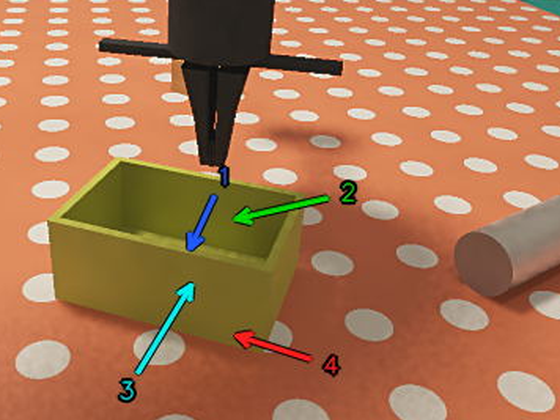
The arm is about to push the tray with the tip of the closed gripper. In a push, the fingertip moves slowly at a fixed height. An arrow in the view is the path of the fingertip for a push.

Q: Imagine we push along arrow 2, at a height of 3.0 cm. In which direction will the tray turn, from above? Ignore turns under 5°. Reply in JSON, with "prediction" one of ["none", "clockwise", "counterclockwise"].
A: {"prediction": "clockwise"}
